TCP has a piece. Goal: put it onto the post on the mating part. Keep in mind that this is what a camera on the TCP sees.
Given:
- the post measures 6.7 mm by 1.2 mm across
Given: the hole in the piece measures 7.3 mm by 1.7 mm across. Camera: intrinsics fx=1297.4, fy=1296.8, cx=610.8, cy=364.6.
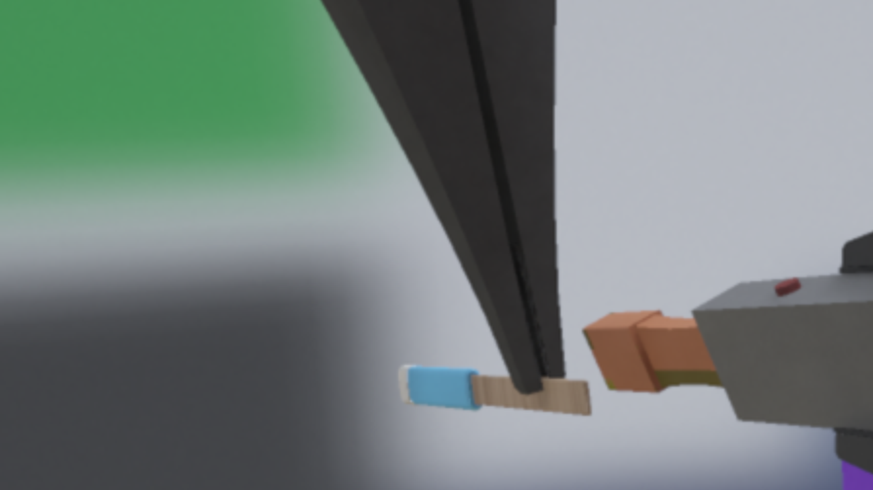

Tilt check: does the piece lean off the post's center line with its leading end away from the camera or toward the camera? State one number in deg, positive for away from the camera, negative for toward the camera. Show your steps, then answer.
If it were straight, the piece would be seen about 29° from end-on
It's seen about 27° from end-on
Its back end leans 29 - 27 = 2° toward the camera, so its leading end points away from the camera
So: 2
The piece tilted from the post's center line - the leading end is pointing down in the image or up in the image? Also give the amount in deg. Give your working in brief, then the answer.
Leading end at (610, 351)
50 mm back along its center line: (765, 351)
If it were straight, that would be at (773, 352)
The difference has a component of 0.7 px up in the image
At about 6.75 px/mm, that's 0.7 / 6.75 = 0.1 mm
Its back end leans asin(0.1 / 50) = 0° that way
So: 0°
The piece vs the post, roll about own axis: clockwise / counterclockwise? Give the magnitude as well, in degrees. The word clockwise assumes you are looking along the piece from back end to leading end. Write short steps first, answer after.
Across its leading end, its midline runs from (596, 320) to (624, 382)
Matched to the post, that would run from (605, 316) to (614, 386)
So it's rolled about 19° counterclockwise
So: counterclockwise, 19°
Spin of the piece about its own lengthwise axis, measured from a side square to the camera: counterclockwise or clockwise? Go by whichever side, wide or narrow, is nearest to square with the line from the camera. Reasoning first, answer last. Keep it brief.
Across its leading end, its midline runs from (596, 320) to (624, 382)
Square to the camera, that would run from (610, 316) to (610, 386)
So it's rolled about 27° counterclockwise
So: counterclockwise
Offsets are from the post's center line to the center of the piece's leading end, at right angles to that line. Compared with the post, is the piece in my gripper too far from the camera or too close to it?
It's too far from the camera.
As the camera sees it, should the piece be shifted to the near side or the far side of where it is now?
the near side
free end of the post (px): (588, 398)
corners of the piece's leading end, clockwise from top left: (580, 329), (611, 311), (639, 373), (608, 391)
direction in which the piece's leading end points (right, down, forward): [-0.46, -0.01, 0.89]
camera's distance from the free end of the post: 24.0 cm
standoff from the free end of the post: 5.0 mm
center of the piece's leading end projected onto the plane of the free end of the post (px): (597, 351)
